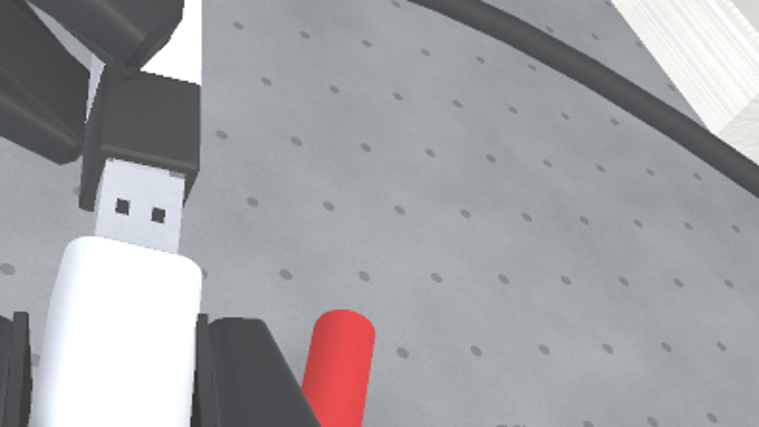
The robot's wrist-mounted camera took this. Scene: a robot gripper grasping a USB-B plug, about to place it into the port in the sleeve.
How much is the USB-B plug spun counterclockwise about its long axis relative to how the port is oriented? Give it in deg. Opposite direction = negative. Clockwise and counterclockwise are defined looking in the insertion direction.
1
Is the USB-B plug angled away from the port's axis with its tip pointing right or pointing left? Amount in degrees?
3 degrees right
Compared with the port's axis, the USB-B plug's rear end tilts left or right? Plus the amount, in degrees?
3 degrees left
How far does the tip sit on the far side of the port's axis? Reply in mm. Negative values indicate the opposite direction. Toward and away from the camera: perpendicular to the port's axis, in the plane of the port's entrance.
-7.7
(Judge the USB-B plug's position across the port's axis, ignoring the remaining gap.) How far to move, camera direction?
7.7 mm away from the camera.
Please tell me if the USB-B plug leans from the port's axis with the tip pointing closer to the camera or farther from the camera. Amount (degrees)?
1 degree farther
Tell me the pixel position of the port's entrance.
[137, 190]
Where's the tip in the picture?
[137, 193]
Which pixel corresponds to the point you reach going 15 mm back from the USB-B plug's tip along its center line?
[122, 309]
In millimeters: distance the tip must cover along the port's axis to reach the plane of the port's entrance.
7.5 mm
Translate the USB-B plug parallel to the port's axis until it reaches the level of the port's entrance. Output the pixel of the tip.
[140, 139]
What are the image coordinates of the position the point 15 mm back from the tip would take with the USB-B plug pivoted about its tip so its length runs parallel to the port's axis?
[131, 312]
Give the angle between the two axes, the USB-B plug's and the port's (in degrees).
3
